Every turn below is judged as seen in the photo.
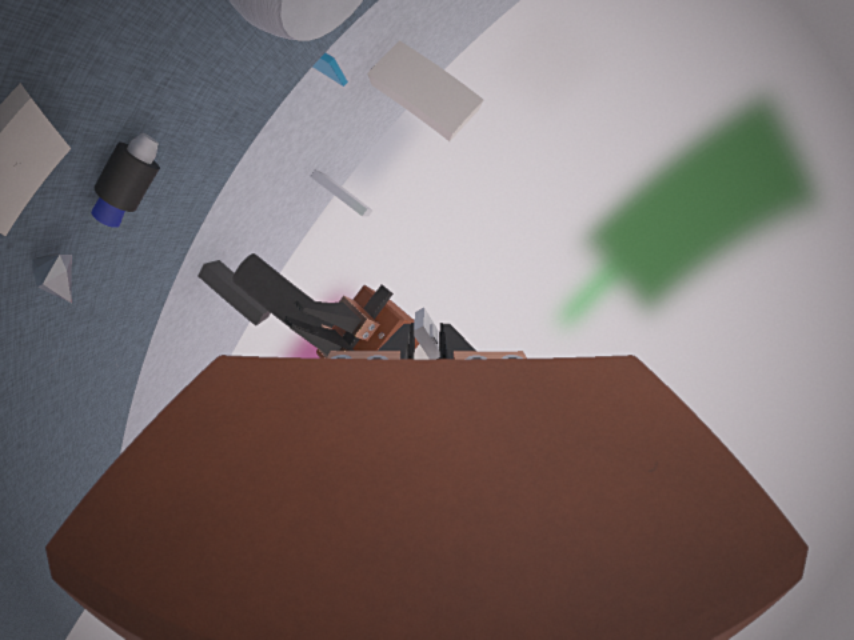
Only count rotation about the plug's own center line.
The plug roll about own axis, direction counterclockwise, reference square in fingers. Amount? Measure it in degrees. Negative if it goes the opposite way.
30
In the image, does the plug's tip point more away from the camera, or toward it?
away
